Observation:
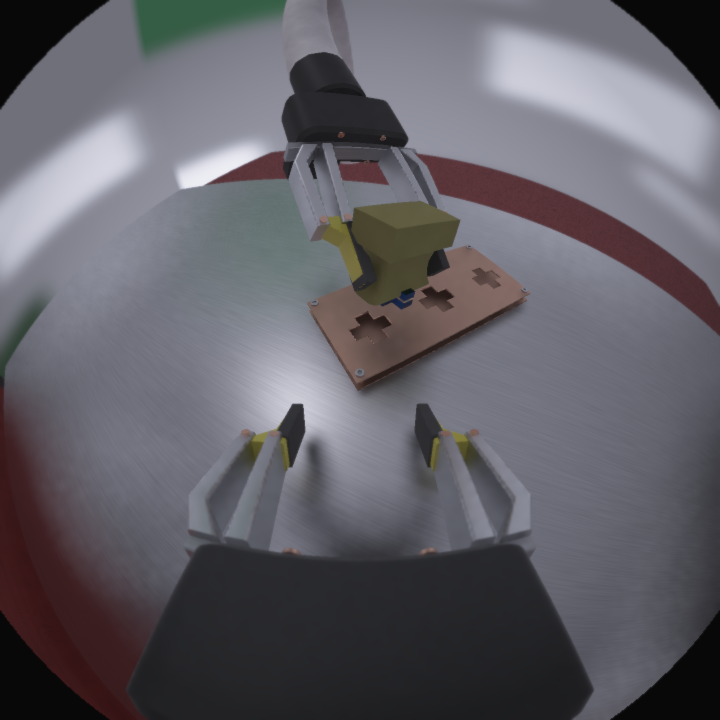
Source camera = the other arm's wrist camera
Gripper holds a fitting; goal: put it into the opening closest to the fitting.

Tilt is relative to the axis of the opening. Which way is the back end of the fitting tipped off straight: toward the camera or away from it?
The back end is tipped away from the camera.
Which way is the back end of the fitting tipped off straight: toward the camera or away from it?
The back end is tipped away from the camera.
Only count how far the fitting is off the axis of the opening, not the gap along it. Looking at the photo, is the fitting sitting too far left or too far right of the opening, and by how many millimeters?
Too far right, 16 mm
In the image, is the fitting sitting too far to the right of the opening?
Yes
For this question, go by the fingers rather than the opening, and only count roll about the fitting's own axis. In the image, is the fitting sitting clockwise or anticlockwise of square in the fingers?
anticlockwise
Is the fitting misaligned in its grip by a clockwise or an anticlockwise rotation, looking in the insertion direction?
Anticlockwise
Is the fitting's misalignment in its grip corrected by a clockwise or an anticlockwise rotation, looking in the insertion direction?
Clockwise
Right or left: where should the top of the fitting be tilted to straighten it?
left
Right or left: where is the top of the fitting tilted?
right
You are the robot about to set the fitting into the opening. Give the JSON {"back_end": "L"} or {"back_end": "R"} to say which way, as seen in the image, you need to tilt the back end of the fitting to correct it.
{"back_end": "L"}
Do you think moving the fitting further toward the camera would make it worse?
No
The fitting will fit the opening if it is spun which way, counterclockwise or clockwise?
clockwise
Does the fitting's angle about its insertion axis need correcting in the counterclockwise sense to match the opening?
No.
